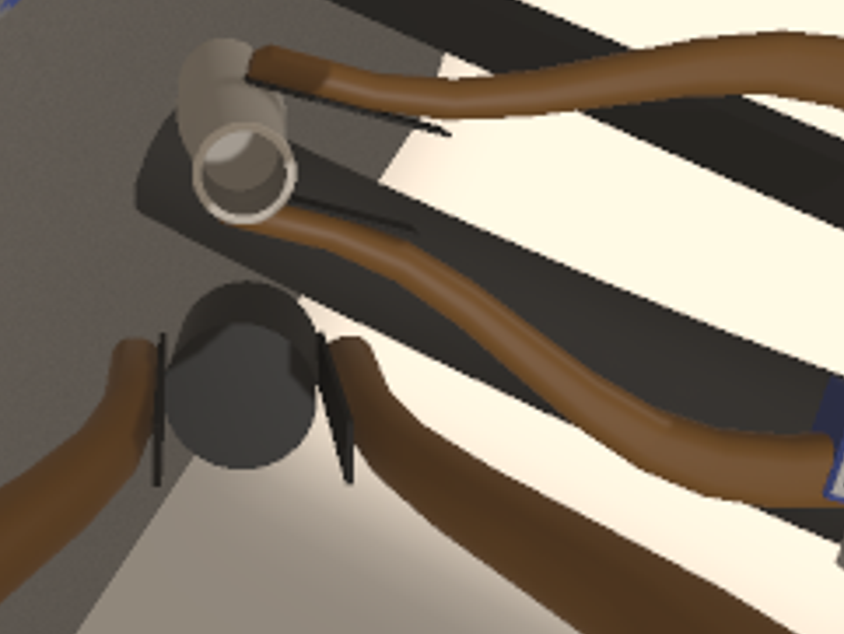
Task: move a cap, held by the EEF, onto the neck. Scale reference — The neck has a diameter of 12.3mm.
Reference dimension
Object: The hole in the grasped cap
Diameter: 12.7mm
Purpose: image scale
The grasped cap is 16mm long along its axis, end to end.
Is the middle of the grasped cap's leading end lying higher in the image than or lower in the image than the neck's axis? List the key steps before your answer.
Leading end at (248,347), neck at (244,173)
Gap along the axis ≈ 5.6 mm
Pushed straight on, it lands at (246,334)
Its miss has a component of 160.4 px toward the bottom of the picture
Scale that way ≈ 8.25 px/mm
Offset = 160.4 / 8.25 = 19.4 mm
So: lower
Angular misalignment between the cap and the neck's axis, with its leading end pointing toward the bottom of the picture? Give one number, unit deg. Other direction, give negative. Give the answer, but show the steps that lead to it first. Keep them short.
Leading end at (248,347)
10 mm back along its center line: (243,378)
If it were straight, that would be at (252,374)
The difference has a component of 3.8 px toward the bottom of the picture
At about 8.85 px/mm, that's 3.8 / 8.85 = 0.4 mm
Its tail end leans asin(0.4 / 10) = 2° that way, so its leading end points toward the top of the picture
So: -2
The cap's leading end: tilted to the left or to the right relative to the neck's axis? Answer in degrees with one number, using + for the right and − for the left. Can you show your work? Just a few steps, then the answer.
Leading end at (248,347)
10 mm back along its center line: (243,378)
If it were straight, that would be at (252,374)
The difference has a component of 8.9 px to the left
At about 9.18 px/mm, that's 8.9 / 9.18 = 1.0 mm
Its tail end leans asin(1.0 / 10) = 6° that way, so its leading end points to the right
So: 6
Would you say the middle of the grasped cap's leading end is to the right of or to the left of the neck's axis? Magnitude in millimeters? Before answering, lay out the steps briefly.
Leading end at (248,347), neck at (244,173)
Gap along the axis ≈ 5.6 mm
Pushed straight on, it lands at (246,334)
Its miss has a component of 2.9 px to the right
Scale that way ≈ 8.44 px/mm
Offset = 2.9 / 8.44 = 0.3 mm
So: 0.3 mm right
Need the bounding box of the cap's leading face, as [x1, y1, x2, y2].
[178, 280, 318, 413]
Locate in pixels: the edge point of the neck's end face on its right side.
(296,173)
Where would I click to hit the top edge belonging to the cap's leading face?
(248,280)
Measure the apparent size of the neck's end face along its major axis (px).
104
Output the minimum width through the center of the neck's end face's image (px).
102
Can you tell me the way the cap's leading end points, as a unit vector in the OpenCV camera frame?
[0.08, -0.20, 0.98]
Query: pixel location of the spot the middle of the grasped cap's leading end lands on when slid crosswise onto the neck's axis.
(245,182)
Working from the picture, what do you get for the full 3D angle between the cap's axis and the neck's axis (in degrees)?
6
